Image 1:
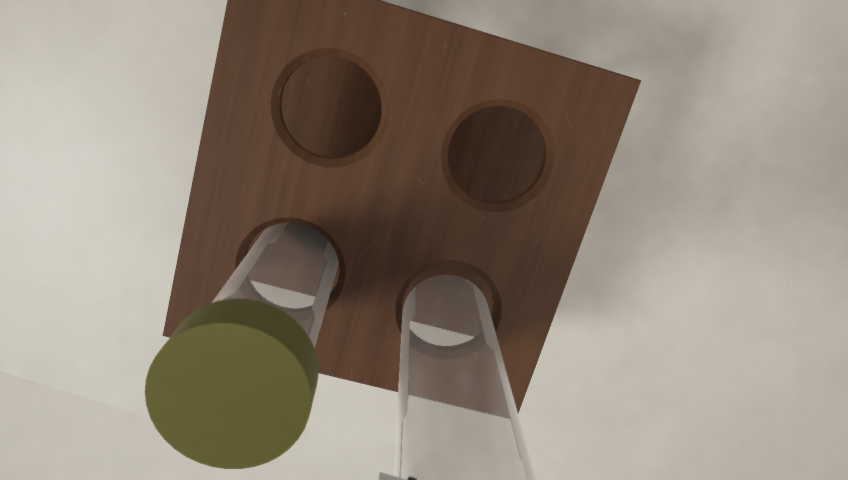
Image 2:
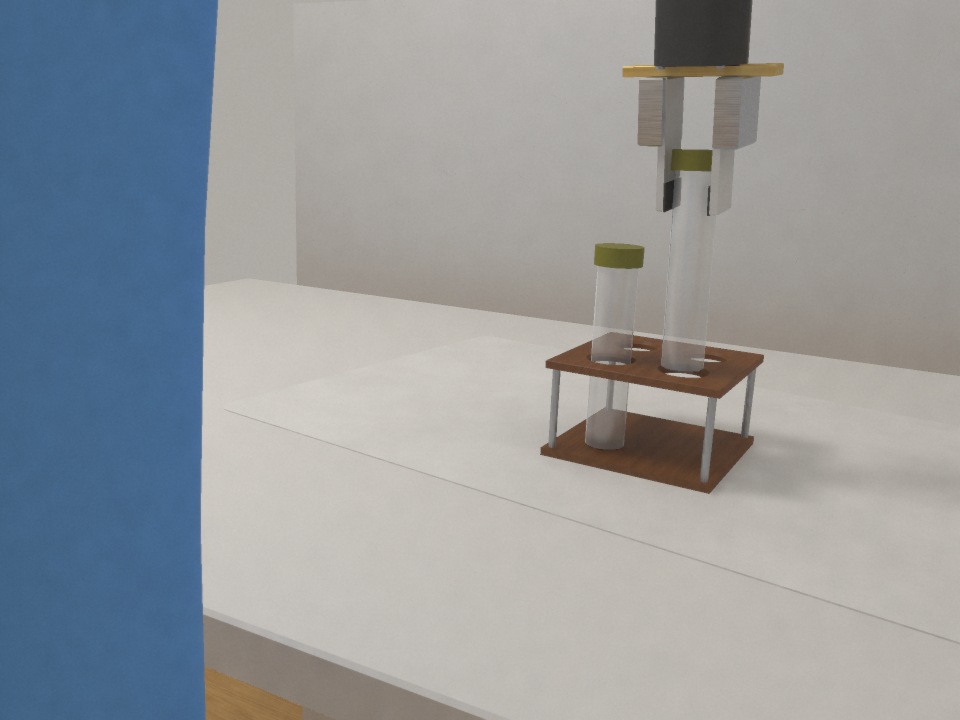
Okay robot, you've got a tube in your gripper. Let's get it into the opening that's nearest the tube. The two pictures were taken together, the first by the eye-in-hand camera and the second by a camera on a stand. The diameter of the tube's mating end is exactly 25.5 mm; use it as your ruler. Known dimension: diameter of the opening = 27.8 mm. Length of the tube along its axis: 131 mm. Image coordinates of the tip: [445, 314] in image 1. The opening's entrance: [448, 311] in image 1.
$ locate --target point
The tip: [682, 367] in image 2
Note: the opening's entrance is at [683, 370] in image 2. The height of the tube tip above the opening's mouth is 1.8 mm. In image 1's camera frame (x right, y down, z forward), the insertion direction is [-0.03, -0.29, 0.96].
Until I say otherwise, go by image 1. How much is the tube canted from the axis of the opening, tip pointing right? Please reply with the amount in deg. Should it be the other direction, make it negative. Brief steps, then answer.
Tip at [445, 314]
50 mm back along its center line: [454, 400]
If it were straight, that would be at [459, 402]
The difference has a component of 4.2 px left
At about 4.47 px/mm, that's 4.2 / 4.47 = 0.9 mm
Its rear end leans asin(0.9 / 50) = 1° that way, so its tip points right
=> 1
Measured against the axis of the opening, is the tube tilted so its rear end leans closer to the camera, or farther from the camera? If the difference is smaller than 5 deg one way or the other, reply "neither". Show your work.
Tip at [445, 314]
50 mm back along its center line: [454, 400]
If it were straight, that would be at [459, 402]
The difference has a component of 2.2 px closer to the camera
At about 3.97 px/mm, that's 2.2 / 3.97 = 0.6 mm
Its rear end leans asin(0.6 / 50) = 1° that way, so its tip points farther from the camera
=> neither
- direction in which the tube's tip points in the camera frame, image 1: [-0.01, -0.28, 0.96]
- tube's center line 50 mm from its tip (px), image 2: [688, 287]
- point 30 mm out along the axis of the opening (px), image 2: [688, 323]
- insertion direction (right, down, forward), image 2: [-0.04, 0.97, 0.24]
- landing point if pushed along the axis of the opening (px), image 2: [681, 370]
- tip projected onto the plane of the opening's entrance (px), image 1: [445, 312]
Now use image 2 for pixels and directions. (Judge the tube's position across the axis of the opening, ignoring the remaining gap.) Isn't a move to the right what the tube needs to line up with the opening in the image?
Yes
